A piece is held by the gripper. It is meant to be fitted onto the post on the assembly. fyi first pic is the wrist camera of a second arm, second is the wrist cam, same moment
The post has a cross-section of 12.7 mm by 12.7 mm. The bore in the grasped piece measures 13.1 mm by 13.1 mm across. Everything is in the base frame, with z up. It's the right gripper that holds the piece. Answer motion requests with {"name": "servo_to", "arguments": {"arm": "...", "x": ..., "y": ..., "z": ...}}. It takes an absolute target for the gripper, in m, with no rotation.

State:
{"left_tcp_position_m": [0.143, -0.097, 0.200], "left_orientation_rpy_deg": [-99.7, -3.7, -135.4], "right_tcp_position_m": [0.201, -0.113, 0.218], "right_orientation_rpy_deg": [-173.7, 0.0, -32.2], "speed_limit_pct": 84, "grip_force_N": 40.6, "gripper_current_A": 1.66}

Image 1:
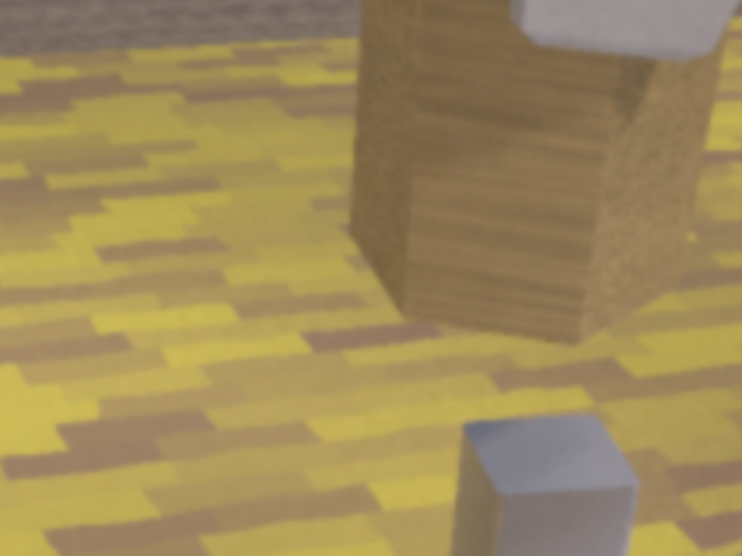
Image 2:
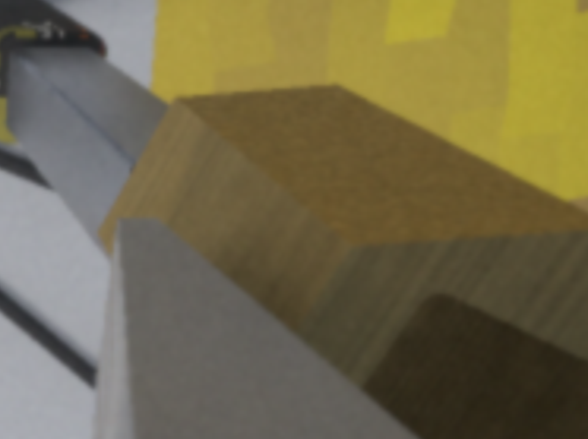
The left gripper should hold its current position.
{"name": "servo_to", "arguments": {"arm": "left", "x": 0.143, "y": -0.097, "z": 0.200}}
